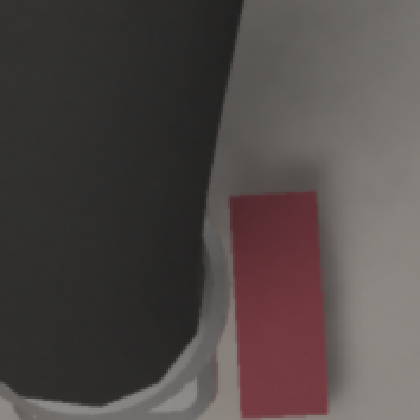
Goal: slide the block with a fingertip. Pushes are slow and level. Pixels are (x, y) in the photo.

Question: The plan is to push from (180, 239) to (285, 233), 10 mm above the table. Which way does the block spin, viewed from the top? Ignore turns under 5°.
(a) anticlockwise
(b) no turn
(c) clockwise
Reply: c

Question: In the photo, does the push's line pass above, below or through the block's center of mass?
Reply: Above it

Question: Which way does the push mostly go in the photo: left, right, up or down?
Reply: right
